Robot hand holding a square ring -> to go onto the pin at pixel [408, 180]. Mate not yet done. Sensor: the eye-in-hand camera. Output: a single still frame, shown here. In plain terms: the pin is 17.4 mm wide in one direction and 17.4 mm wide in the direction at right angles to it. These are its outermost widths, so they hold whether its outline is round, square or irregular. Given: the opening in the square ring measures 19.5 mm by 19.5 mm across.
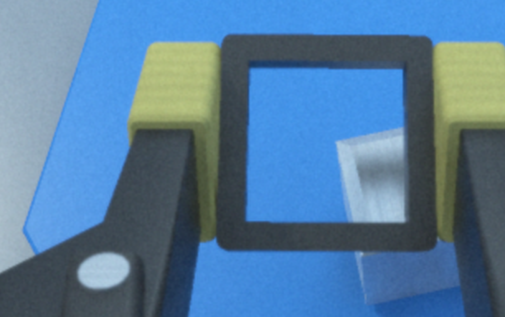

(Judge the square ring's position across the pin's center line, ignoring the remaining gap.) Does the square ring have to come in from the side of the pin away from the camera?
No
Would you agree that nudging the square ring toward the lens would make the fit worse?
Yes
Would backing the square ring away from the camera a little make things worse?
No
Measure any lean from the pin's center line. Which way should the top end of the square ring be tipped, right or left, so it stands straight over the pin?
It should be tipped left.
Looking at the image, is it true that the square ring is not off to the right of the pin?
Yes
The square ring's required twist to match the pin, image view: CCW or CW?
CCW
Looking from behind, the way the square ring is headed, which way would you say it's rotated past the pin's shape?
Clockwise.
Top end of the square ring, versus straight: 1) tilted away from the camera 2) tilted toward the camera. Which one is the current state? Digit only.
2
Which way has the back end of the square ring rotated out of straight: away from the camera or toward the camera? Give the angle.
Toward the camera, 14°
